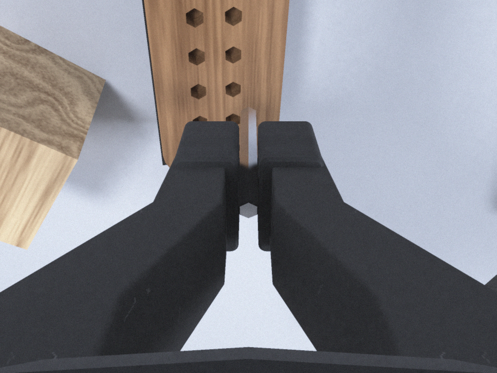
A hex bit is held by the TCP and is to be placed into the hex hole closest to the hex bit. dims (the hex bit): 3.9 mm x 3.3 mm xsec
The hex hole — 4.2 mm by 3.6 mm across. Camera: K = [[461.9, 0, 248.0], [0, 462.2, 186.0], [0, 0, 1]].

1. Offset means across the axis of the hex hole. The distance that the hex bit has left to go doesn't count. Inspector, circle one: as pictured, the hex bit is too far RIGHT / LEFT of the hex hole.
Right
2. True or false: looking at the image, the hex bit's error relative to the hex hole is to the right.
True
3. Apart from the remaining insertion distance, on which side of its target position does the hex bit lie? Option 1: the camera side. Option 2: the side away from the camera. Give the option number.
2
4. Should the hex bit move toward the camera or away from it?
toward
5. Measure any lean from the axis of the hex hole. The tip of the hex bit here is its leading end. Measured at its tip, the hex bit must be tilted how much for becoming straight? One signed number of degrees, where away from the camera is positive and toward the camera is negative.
-8°
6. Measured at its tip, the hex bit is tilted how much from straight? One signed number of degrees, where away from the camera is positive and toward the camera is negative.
+8°
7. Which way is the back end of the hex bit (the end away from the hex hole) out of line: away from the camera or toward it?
Toward it
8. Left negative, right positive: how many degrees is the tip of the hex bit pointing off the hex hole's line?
8°
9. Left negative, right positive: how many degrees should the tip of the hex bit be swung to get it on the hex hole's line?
-8°
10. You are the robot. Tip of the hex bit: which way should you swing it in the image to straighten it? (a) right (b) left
b
